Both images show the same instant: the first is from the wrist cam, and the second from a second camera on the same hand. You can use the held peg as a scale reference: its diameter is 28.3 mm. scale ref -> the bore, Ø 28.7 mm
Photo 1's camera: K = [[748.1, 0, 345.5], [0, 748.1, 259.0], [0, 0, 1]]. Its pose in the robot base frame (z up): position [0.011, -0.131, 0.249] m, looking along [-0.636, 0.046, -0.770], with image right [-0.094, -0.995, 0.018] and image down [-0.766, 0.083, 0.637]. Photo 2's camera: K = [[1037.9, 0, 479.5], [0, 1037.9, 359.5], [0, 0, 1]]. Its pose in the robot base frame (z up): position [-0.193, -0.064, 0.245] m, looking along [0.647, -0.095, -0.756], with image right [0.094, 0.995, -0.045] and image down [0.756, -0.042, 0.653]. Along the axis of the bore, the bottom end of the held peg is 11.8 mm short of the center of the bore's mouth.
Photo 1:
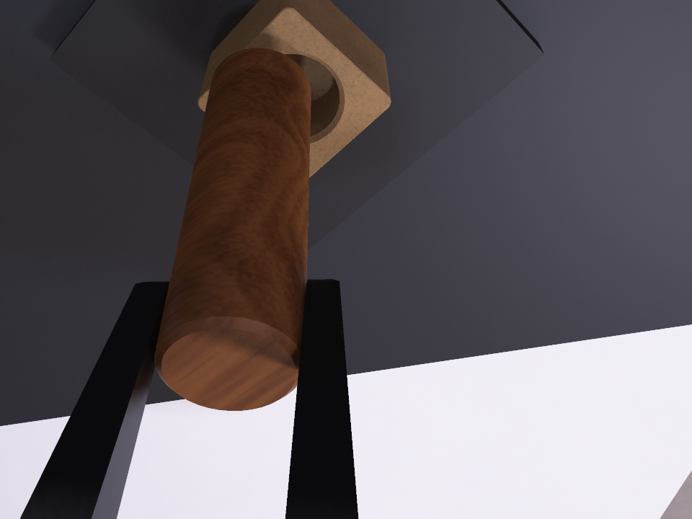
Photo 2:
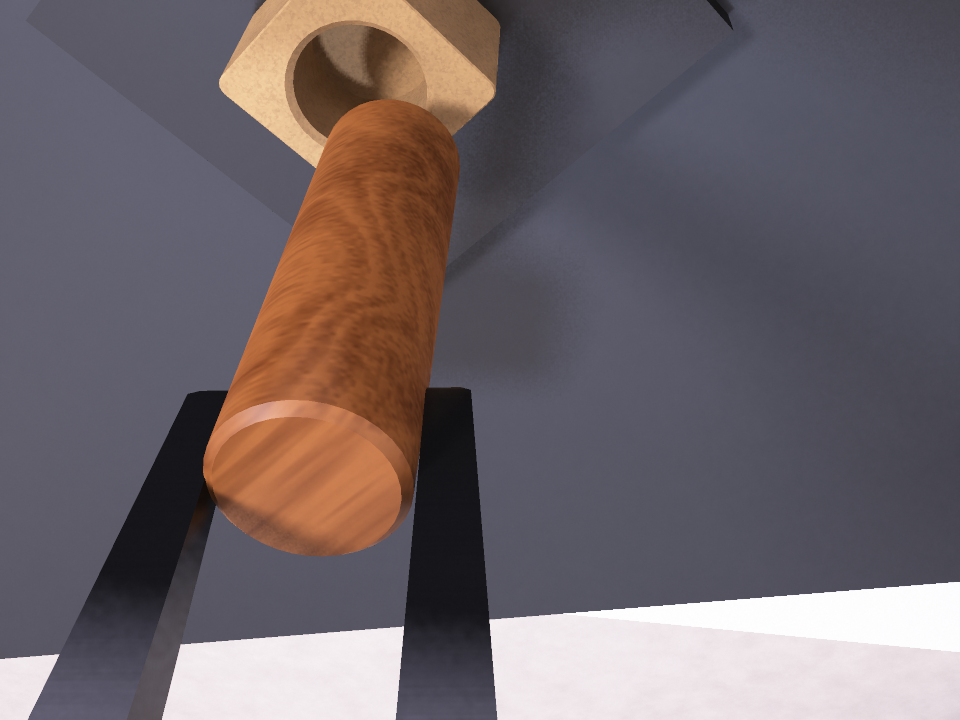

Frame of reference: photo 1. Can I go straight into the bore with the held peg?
No. Tilt the held peg's tail end 4.3° towards the camera, pivoting on its tip. Move the held peg 9.4 mm right and 8.0 mm away from the camera. Then slide it straight in.
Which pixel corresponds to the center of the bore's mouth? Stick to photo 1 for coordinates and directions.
[292, 100]
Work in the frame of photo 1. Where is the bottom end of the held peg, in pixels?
[261, 90]
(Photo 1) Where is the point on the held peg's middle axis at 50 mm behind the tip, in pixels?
[248, 203]
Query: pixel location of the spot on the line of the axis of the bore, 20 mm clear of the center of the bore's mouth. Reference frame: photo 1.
[290, 133]
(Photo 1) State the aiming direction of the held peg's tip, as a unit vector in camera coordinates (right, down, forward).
[-0.02, -0.69, 0.72]
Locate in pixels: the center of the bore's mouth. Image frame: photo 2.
[359, 92]
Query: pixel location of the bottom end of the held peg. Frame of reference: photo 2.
[393, 160]
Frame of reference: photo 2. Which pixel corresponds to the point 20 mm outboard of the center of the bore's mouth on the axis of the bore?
[345, 139]
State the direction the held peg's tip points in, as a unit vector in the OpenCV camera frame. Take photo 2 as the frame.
[0.05, -0.59, 0.80]
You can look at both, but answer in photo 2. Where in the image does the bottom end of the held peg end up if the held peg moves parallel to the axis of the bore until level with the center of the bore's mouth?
[399, 133]
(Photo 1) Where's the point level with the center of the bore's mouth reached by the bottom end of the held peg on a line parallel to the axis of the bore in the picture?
[264, 72]
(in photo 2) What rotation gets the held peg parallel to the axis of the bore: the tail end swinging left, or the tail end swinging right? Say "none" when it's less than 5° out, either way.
none
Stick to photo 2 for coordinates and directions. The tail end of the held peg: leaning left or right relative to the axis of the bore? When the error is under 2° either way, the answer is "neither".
neither
